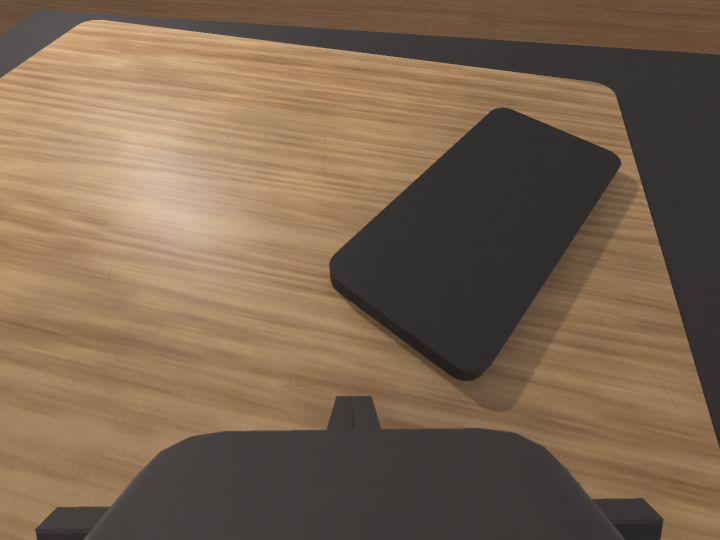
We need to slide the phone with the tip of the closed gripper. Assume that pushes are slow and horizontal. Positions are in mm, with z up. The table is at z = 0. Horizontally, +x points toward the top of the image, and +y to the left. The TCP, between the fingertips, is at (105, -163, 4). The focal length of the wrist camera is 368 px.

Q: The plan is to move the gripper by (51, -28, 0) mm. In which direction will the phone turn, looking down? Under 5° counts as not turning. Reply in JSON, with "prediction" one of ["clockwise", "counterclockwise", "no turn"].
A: {"prediction": "no turn"}

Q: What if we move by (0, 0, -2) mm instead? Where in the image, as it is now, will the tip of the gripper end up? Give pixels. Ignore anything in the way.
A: (353, 415)

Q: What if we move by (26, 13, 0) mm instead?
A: (318, 339)

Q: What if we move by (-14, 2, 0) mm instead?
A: (345, 461)
